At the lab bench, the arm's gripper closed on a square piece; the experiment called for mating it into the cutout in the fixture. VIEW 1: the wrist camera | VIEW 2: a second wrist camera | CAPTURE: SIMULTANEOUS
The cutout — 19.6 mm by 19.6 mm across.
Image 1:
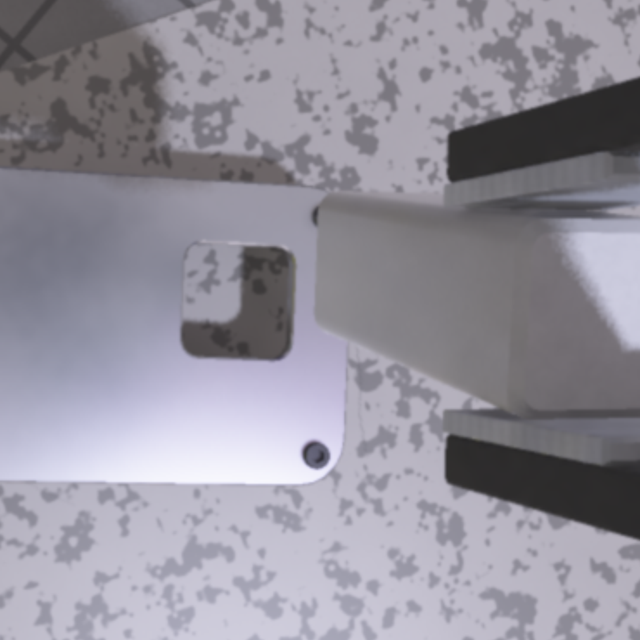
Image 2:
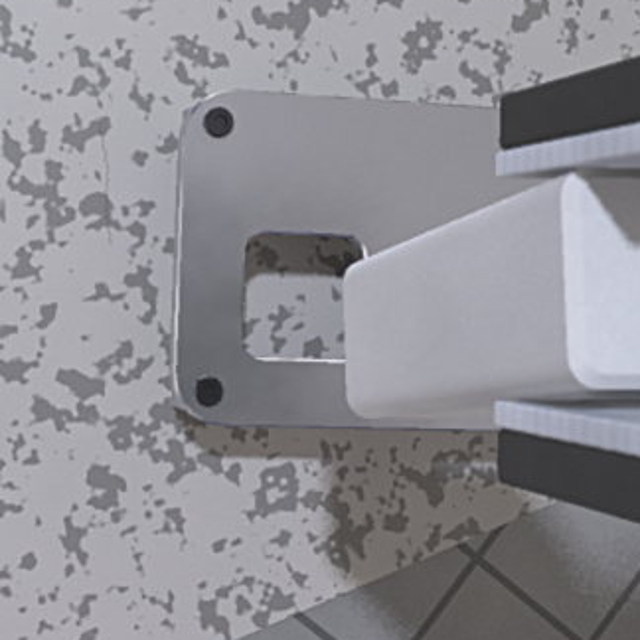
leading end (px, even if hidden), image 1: (380, 262)
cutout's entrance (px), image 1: (238, 301)
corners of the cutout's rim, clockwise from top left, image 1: (185, 241), (295, 247), (290, 359), (181, 356)
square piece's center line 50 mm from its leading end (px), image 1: (546, 305)
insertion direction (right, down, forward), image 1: [-0.23, -0.03, 0.97]
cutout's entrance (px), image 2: (303, 296)
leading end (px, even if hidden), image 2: (416, 339)
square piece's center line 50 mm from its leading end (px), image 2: (601, 293)
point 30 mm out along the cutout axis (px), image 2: (362, 297)
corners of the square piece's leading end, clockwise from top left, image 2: (349, 271), (477, 272), (482, 407), (353, 409)
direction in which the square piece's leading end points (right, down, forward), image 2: [-0.24, 0.09, 0.97]
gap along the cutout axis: 0.0621 m
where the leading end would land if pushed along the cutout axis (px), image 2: (282, 328)
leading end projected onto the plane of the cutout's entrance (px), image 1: (257, 272)
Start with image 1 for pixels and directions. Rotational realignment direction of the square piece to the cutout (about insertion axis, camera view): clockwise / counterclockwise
clockwise
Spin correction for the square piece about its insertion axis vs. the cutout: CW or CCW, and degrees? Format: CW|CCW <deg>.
CW 2
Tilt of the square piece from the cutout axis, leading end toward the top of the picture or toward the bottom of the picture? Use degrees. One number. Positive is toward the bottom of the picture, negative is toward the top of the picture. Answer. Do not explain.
-7
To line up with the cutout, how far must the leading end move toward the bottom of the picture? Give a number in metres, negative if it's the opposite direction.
0.0048
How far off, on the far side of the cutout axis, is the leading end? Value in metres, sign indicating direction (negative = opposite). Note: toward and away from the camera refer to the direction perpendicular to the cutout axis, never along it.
0.0037
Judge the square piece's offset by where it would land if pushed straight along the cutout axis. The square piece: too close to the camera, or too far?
Too far
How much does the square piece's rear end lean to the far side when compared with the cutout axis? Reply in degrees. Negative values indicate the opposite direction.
-1
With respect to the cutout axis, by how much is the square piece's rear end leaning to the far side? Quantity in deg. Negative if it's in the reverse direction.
-1
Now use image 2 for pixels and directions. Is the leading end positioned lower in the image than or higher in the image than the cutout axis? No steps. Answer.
lower
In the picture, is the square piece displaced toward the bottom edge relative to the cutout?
Yes
